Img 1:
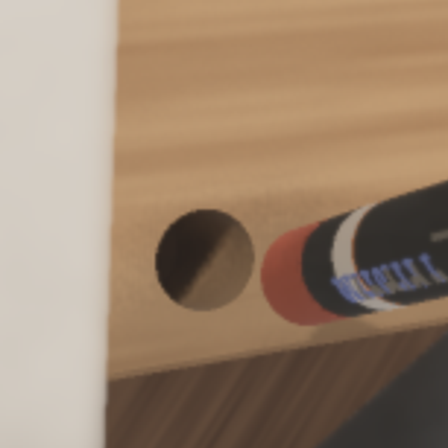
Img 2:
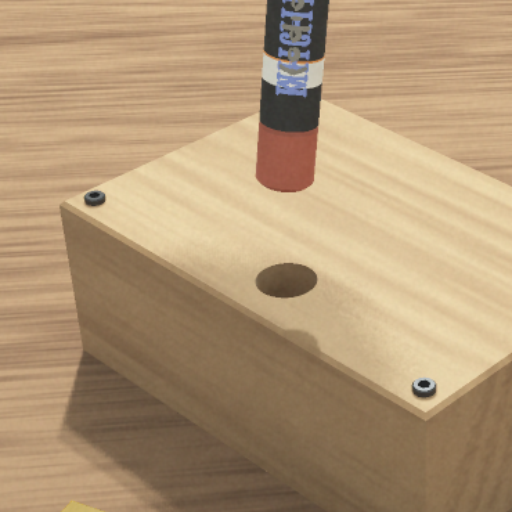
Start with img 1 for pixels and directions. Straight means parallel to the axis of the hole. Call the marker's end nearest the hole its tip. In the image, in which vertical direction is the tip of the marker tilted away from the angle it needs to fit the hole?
Down

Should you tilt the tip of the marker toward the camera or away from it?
toward

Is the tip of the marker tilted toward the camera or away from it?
away

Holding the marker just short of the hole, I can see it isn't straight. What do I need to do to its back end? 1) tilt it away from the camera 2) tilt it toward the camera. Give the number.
1

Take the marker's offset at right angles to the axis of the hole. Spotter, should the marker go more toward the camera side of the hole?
Yes

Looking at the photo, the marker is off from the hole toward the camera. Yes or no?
No
